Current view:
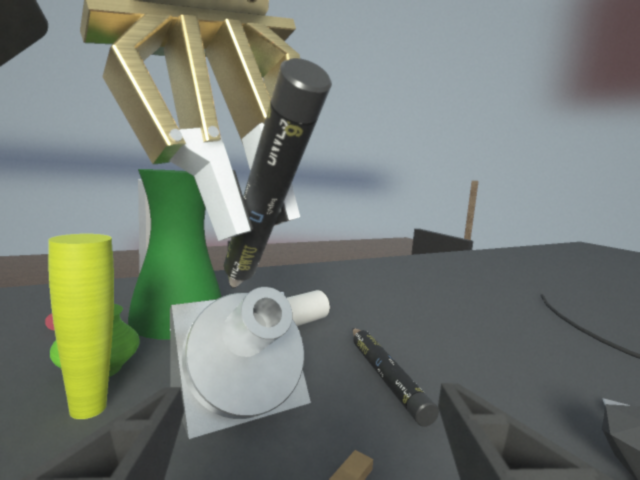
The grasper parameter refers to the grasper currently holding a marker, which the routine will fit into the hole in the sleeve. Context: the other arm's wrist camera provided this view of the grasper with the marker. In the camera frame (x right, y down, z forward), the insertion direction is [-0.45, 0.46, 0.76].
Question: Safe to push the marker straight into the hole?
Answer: No. Tilt the marker's back end 6.7 deg right and 6.8 deg down in the image, pivoting on its leading end. Shift the marker 22 mm right and 11 mm down in the image. Then guide it straight in.
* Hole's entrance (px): (267,312)
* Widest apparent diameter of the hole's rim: 31 px
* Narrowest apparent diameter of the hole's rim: 28 px
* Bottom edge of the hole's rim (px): (266,327)
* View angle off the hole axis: 27.0 deg
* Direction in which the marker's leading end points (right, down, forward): [-0.34, 0.59, 0.74]
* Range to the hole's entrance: 23.3 cm
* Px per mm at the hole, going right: 1.6
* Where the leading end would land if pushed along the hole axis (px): (232,288)
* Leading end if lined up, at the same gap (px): (267,312)
